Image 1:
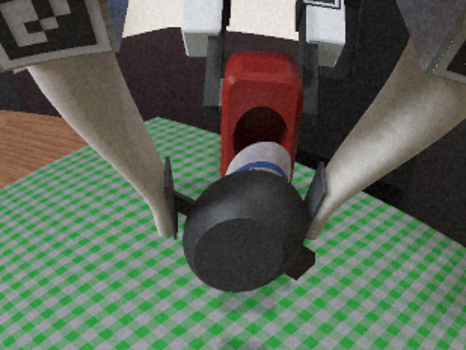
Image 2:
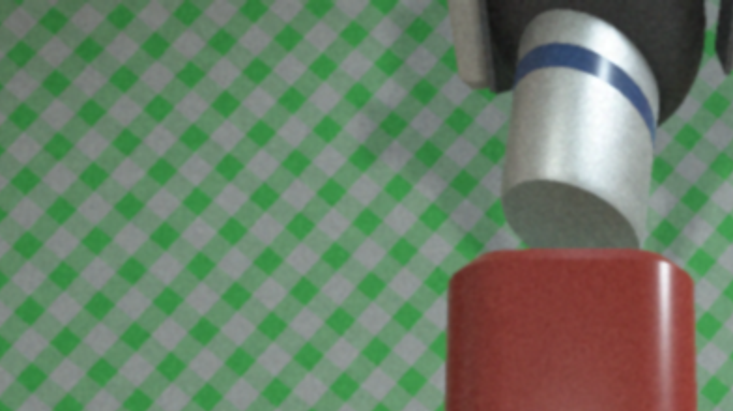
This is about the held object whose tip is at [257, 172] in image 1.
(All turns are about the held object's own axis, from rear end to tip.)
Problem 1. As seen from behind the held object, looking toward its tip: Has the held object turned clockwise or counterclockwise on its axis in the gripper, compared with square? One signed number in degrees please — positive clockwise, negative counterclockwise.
27.4

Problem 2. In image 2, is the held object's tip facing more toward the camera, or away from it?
toward

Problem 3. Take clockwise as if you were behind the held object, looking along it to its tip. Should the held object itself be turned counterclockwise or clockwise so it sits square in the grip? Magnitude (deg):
counterclockwise, 27.4°

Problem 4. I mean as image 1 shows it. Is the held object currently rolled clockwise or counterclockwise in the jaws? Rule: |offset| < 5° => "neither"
clockwise

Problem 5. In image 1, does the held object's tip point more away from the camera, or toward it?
away

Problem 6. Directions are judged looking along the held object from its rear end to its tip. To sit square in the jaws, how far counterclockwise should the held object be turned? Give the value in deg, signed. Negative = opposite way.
27.4
